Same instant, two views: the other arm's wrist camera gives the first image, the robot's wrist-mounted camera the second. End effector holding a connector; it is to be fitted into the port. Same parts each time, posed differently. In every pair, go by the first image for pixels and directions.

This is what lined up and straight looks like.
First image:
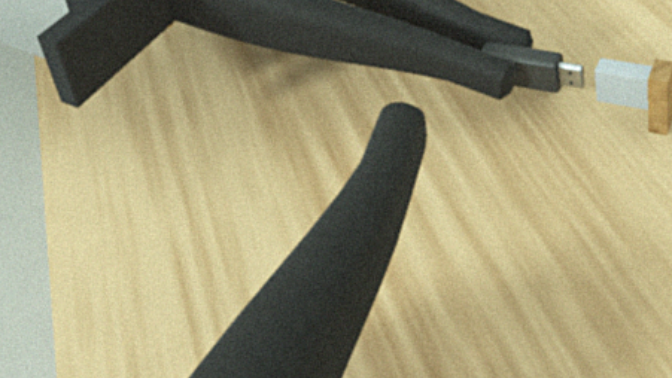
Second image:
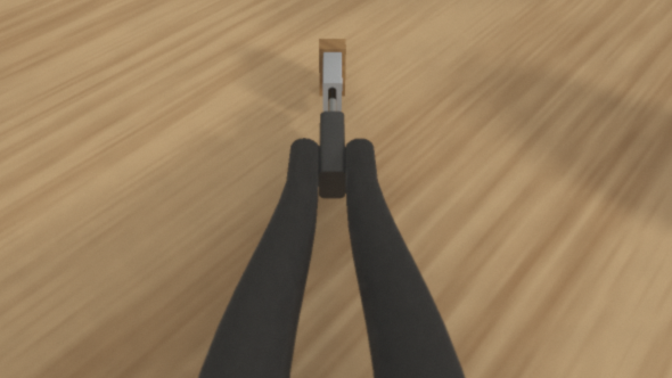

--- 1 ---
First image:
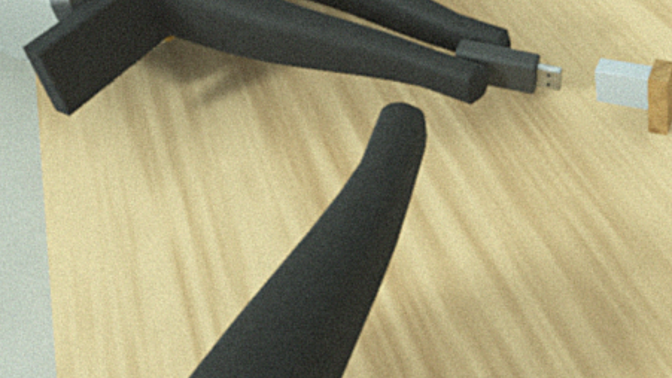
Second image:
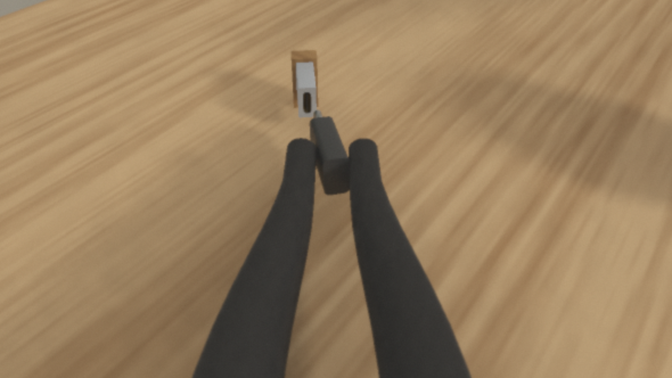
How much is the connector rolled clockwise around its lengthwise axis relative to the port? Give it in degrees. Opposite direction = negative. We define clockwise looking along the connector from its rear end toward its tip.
0
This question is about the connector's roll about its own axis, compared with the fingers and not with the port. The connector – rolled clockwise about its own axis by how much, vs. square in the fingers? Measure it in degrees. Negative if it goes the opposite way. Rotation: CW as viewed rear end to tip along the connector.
-1
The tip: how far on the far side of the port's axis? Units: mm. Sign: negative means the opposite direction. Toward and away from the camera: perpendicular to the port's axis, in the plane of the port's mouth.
-2.2
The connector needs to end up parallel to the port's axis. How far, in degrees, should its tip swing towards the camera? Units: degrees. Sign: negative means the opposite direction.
10
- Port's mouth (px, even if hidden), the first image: (599, 79)
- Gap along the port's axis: 10.6 mm

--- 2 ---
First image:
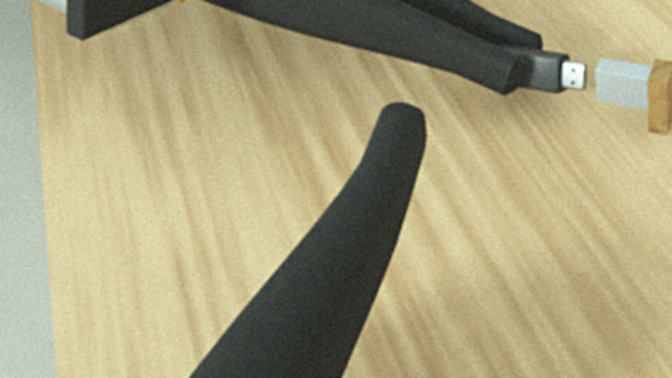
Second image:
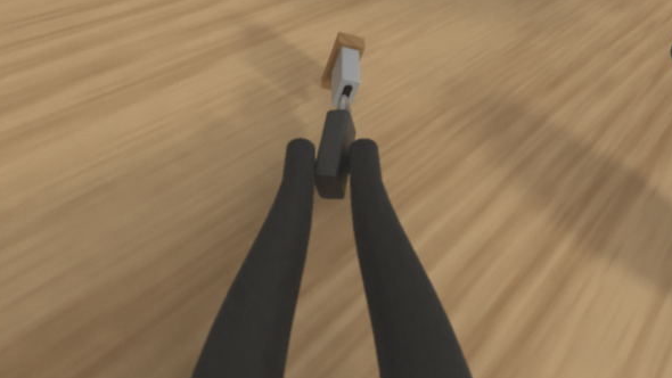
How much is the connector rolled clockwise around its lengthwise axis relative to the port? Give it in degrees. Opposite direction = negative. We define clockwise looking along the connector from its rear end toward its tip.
-29
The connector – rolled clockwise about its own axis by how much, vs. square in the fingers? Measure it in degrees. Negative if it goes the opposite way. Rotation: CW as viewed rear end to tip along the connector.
-13
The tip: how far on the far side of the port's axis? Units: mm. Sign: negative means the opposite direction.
0.0
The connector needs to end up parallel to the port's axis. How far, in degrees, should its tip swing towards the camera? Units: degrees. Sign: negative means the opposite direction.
-10
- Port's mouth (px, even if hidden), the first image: (599, 79)
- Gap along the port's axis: 4.1 mm

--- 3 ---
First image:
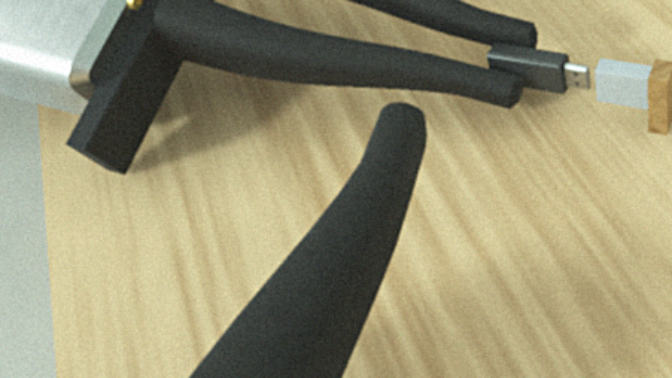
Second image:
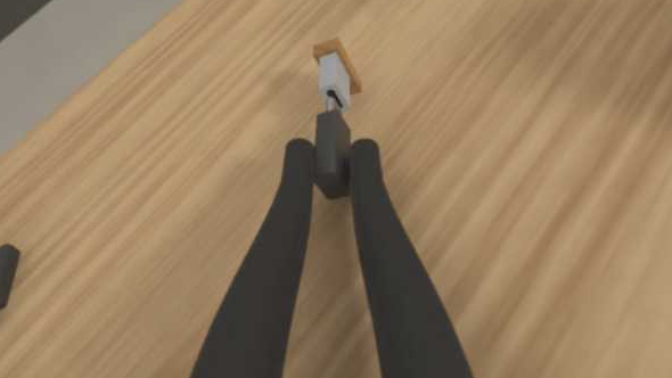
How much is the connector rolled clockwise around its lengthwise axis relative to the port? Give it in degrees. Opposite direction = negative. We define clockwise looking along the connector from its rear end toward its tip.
-1
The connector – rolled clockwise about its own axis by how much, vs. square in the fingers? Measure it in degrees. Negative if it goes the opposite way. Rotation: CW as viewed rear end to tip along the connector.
-25
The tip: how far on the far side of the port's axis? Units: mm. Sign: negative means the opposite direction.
0.0
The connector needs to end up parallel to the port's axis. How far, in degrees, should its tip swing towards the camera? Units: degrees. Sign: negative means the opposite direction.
-3
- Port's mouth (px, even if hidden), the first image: (599, 79)
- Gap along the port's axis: 3.0 mm
